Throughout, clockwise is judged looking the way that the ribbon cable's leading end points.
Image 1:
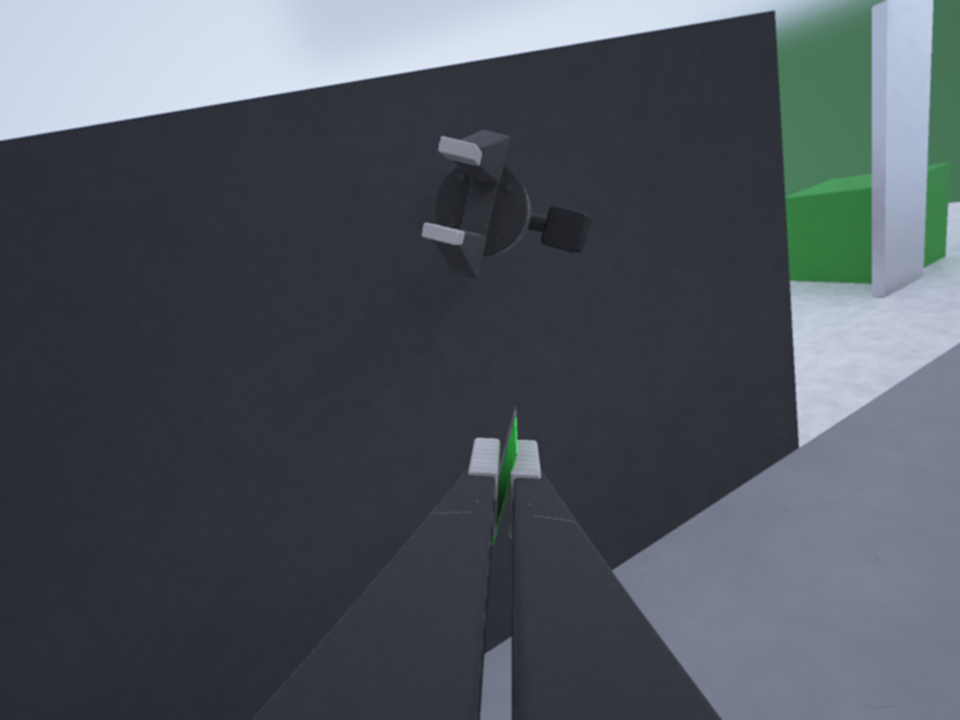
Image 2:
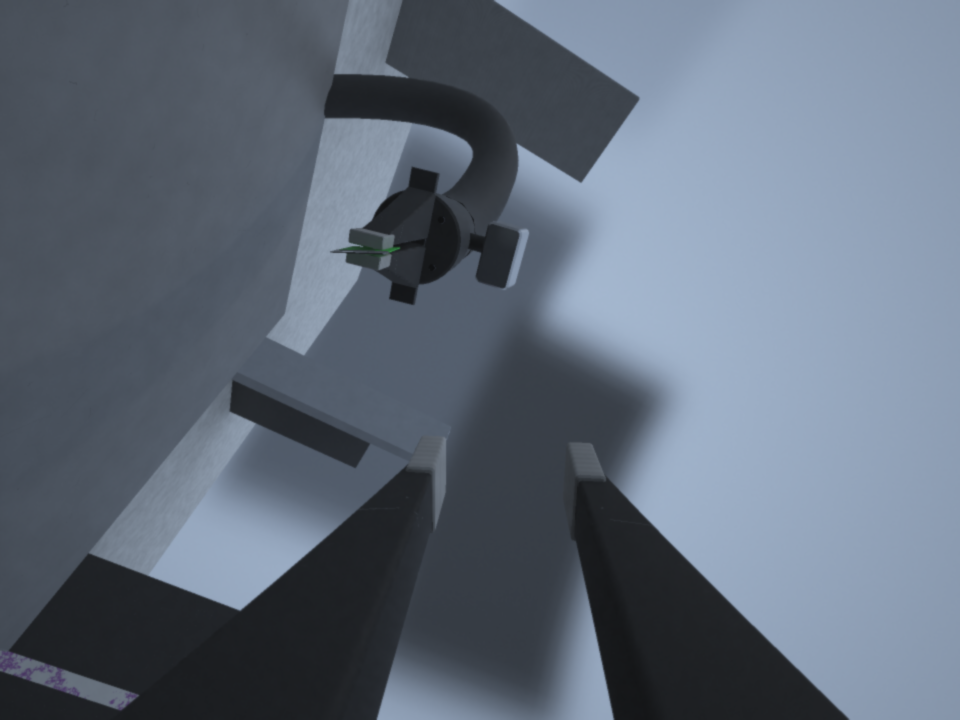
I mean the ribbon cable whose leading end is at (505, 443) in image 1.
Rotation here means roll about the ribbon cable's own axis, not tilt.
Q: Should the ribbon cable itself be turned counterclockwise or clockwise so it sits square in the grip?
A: counterclockwise

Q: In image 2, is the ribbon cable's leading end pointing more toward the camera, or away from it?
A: toward

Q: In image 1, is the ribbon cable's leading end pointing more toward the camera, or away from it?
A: away
